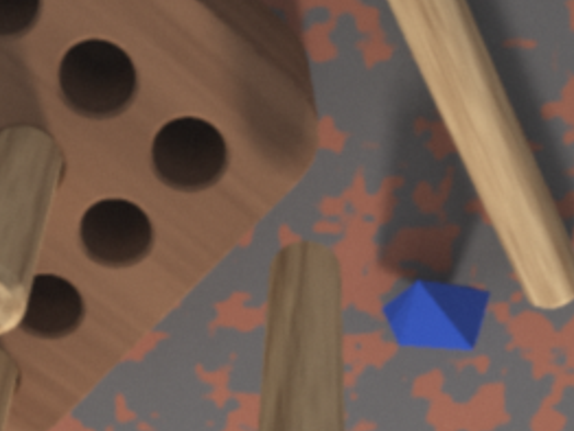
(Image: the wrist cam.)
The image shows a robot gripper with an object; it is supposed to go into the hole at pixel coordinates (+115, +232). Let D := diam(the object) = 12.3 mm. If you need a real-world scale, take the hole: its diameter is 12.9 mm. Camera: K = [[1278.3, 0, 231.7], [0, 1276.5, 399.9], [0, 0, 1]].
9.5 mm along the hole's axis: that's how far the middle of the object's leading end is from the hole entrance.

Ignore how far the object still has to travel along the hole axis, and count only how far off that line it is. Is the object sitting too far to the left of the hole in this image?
No
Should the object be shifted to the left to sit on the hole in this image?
Yes
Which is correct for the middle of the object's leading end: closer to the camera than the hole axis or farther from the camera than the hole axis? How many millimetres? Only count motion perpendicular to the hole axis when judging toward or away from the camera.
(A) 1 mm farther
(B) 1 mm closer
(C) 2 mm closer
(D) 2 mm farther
D
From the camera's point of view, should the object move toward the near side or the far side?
Toward the near side.
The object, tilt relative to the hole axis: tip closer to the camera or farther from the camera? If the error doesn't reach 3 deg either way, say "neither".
neither
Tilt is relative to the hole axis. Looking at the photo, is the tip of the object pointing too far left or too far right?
It's pointing too far right.
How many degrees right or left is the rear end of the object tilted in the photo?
4° left.
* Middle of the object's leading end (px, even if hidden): (305, 268)
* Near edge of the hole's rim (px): (114, 199)
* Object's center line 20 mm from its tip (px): (303, 327)
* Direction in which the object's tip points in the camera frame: [0.06, -0.55, 0.83]
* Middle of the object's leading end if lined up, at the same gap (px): (111, 257)
